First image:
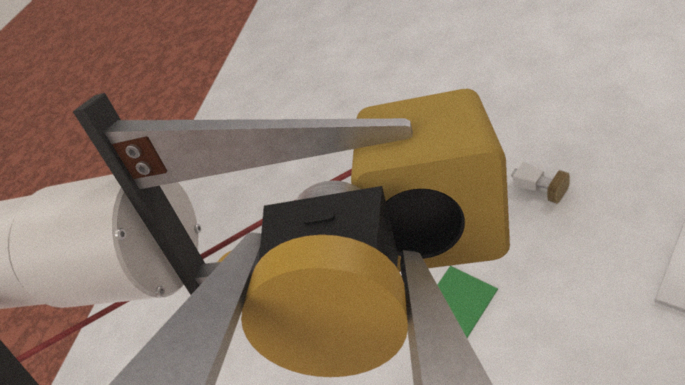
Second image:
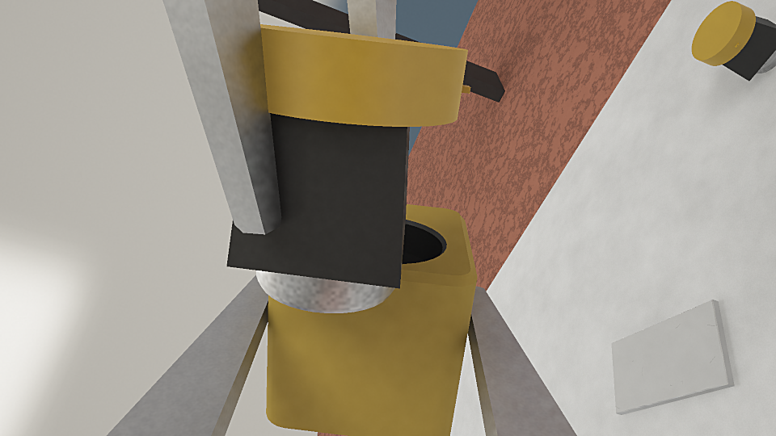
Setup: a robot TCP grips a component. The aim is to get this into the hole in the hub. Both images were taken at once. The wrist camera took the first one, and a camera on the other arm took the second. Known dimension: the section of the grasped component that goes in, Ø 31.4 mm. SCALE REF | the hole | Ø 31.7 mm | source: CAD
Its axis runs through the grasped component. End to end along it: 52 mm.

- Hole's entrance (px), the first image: (419, 225)
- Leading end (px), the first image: (334, 213)
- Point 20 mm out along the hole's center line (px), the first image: (423, 262)
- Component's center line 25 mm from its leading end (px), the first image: (330, 260)
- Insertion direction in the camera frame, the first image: [0.06, -0.57, 0.82]
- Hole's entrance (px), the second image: (386, 237)
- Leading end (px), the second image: (327, 279)
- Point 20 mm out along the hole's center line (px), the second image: (393, 168)
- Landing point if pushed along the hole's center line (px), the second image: (327, 281)
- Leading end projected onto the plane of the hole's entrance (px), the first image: (334, 213)
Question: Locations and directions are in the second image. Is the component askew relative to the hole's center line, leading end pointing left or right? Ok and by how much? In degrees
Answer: Left, 1°
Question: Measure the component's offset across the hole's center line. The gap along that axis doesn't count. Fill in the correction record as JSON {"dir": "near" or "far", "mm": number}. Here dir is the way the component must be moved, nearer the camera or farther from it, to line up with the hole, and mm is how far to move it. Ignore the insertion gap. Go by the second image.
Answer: {"dir": "far", "mm": 29}
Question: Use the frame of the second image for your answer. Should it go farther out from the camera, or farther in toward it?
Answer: Farther out from the camera, 29 mm.
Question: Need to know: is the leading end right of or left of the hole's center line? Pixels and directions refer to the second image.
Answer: Left
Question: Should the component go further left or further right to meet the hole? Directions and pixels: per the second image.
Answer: right
